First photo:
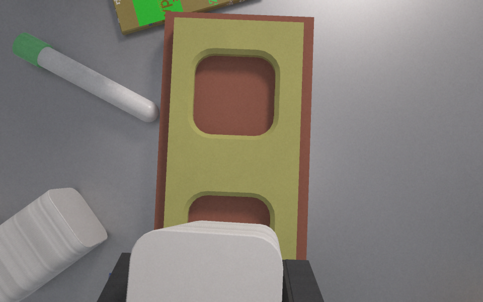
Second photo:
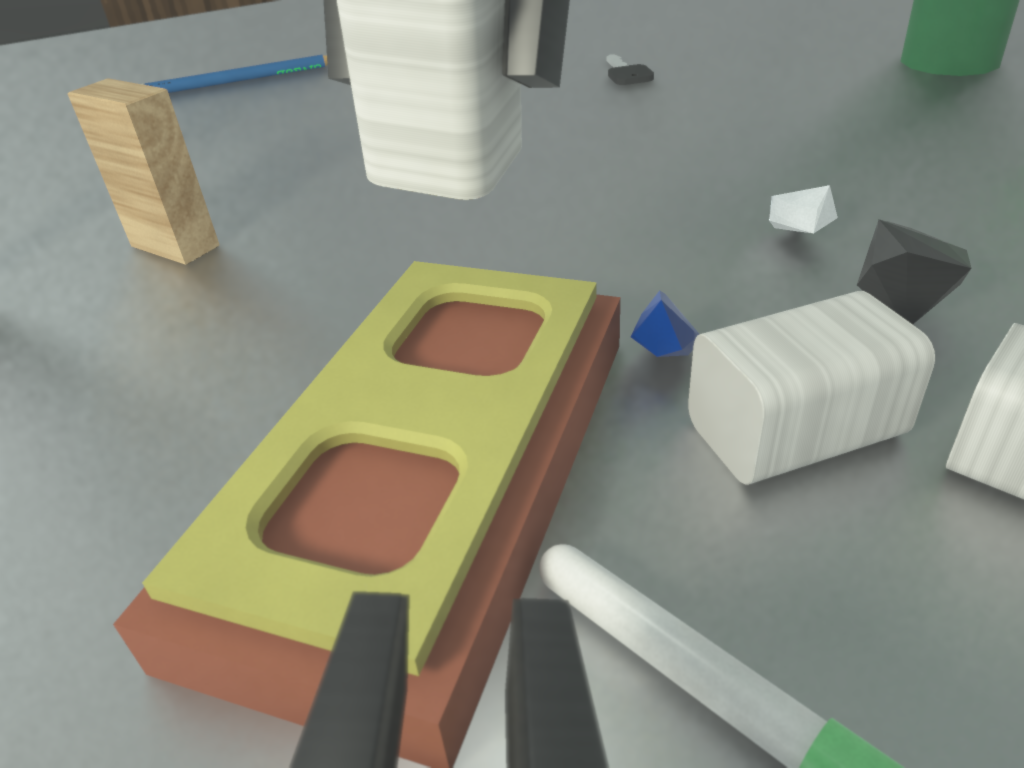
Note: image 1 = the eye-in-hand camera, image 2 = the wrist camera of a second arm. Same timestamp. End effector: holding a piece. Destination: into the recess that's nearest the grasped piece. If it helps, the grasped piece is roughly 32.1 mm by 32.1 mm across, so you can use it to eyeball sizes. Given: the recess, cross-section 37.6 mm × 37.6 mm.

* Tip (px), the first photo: (228,272)
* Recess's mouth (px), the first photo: (227,238)
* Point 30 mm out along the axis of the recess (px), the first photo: (224,252)
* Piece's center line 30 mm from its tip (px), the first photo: (214,292)
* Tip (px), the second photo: (446,160)
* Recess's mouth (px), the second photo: (469,325)
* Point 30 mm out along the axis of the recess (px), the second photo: (457,228)
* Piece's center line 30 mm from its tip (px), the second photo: (434,35)
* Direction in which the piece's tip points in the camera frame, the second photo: [0.02, 0.71, 0.70]
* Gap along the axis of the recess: 47 mm
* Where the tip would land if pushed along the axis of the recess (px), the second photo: (466,319)
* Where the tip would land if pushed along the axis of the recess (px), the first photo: (231,244)
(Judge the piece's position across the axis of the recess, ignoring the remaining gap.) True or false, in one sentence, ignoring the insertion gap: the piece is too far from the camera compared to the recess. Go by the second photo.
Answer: True, it is too far from the camera.
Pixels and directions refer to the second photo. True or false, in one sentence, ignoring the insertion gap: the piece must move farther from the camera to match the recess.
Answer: False, it must not move farther from the camera.
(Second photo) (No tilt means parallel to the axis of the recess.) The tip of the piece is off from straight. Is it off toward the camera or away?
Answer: away
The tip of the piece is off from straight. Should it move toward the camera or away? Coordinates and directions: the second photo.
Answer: toward
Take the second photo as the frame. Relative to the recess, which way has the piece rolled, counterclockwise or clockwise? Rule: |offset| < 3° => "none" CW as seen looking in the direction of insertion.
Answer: none
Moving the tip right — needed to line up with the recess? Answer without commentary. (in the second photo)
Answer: Yes
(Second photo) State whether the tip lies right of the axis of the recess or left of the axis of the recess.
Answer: Left
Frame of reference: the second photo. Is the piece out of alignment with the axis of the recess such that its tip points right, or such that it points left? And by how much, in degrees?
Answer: Left, 1.9°
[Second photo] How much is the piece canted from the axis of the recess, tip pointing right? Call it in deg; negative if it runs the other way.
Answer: -1.9
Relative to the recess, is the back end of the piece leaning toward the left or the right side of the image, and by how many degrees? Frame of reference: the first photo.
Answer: Toward the left side, 4.2 degrees
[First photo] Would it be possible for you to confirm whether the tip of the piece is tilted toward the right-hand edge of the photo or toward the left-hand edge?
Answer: It is tilted toward the right-hand edge.
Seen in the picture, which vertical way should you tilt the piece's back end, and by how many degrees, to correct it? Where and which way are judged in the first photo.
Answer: Down, 4.9°
